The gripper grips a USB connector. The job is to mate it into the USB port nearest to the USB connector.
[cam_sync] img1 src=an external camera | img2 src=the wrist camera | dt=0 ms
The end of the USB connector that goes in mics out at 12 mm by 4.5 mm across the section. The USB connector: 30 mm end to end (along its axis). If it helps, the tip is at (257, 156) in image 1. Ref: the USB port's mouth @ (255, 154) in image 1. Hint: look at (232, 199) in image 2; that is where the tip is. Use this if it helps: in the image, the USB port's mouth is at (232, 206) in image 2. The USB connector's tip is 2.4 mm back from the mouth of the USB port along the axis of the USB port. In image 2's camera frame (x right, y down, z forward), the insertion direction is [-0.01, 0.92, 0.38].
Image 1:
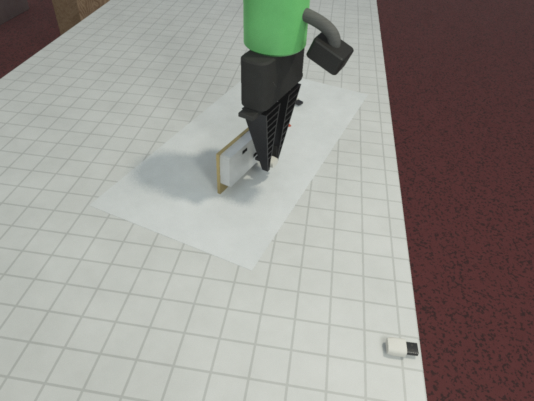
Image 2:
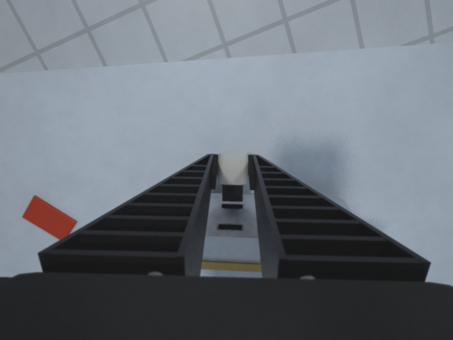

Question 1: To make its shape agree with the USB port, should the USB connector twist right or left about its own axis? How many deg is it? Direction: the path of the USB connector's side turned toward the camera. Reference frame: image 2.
2° left
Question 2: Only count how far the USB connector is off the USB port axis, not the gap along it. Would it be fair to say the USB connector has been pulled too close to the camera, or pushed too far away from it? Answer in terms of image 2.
pushed
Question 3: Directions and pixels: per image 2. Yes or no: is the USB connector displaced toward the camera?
No
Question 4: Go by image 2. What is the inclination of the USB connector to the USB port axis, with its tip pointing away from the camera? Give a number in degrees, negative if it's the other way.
0
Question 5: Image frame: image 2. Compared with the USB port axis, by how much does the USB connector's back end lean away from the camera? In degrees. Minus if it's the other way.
0
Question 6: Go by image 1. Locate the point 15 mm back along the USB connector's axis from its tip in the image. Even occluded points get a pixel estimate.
(266, 159)
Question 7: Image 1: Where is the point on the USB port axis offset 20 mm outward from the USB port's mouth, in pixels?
(267, 158)
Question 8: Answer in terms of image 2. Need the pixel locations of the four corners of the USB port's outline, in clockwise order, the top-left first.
(221, 203), (242, 204), (242, 208), (221, 207)
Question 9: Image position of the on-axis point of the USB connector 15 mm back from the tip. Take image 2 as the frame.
(232, 176)
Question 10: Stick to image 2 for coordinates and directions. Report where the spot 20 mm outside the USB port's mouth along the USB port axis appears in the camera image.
(232, 174)
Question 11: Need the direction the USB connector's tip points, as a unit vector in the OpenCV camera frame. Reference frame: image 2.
[-0.01, 0.92, 0.38]
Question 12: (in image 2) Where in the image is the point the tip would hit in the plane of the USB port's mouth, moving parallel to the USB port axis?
(232, 203)
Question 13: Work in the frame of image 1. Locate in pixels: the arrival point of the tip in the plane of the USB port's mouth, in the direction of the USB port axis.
(255, 155)
